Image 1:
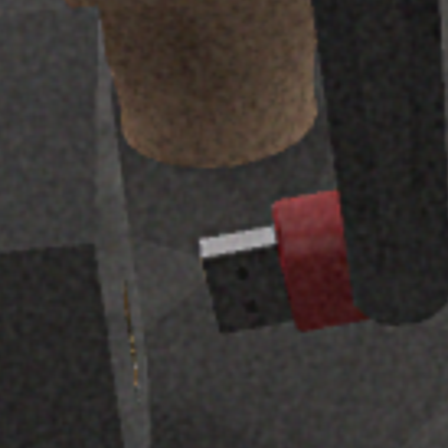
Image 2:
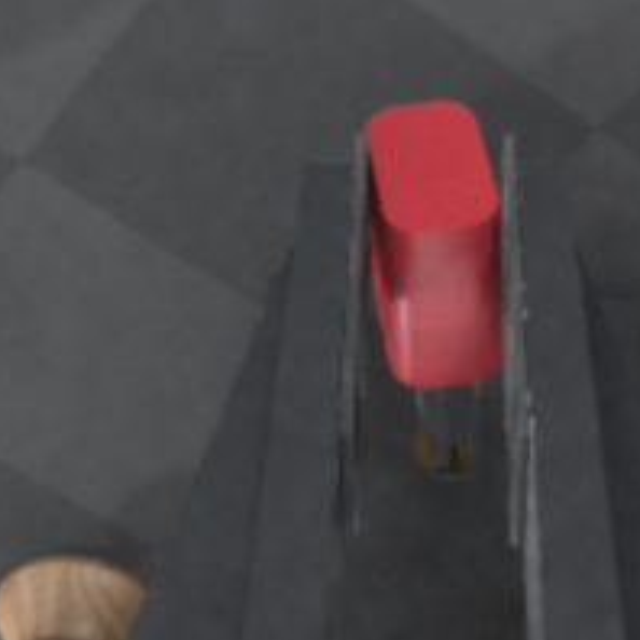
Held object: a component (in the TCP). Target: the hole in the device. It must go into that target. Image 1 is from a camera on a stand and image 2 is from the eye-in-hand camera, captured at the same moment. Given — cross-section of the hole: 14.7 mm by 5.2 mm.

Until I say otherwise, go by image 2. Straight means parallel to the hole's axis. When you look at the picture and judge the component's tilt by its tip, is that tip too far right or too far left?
The tip is too far right.

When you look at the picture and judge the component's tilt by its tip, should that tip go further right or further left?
The tip should go further left.

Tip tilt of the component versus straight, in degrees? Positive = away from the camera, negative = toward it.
+5°

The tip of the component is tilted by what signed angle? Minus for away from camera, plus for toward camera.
-5°

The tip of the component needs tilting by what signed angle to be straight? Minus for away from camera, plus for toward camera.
+5°

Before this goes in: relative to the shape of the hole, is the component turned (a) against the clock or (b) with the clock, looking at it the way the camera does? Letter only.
a

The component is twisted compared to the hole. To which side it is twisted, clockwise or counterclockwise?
Counterclockwise

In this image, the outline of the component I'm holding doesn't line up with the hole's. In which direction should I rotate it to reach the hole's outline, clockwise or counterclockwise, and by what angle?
Clockwise, 15°.

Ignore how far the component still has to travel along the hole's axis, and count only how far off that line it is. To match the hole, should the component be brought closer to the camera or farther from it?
Farther

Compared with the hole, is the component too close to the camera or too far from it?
Too close

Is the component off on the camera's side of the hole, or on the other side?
the camera's side

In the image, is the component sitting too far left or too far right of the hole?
Left
